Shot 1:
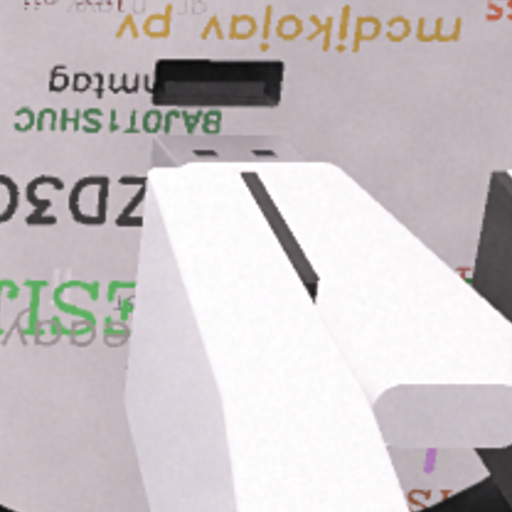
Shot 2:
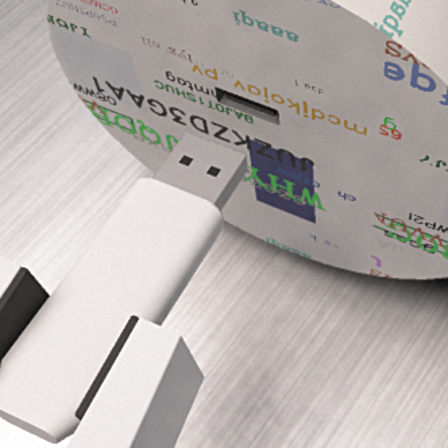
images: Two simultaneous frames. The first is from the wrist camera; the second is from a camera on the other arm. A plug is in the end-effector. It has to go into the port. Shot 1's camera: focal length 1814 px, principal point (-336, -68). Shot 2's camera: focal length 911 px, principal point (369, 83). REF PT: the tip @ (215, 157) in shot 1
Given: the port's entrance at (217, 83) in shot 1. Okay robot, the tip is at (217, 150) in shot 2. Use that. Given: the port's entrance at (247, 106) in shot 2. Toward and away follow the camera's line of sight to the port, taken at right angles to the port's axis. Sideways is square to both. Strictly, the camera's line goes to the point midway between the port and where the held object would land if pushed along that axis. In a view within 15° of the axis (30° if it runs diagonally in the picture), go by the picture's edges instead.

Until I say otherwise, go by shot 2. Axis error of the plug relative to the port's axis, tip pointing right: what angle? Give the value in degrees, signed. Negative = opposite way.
2.8
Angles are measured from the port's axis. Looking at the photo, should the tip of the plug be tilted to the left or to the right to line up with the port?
To the left.
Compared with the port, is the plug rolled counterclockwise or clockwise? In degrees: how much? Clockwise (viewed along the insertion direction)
Counterclockwise, 0.8 degrees
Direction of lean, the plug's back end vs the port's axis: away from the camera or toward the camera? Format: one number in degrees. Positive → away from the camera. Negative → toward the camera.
-7.0
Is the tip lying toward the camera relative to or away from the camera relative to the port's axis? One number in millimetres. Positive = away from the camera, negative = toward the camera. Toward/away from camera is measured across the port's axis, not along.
4.5
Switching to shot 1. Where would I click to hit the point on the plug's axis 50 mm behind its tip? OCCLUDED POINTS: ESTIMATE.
(429, 393)
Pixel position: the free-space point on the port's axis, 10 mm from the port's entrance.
(247, 126)
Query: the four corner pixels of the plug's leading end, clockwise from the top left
(152, 134), (281, 134), (278, 180), (149, 180)
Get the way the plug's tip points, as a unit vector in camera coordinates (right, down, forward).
[0.01, -0.19, 0.98]
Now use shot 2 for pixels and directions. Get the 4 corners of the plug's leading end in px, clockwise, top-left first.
(186, 130), (247, 154), (248, 170), (188, 146)
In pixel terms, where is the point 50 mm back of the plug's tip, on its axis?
(40, 405)
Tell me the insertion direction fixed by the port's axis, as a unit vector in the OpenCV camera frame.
[0.39, -0.74, 0.54]
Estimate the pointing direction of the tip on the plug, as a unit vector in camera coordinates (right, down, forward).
[0.38, -0.66, 0.65]
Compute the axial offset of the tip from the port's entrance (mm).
8.1 mm
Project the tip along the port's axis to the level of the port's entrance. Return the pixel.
(239, 114)
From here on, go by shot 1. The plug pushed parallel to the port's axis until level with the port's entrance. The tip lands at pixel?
(192, 120)
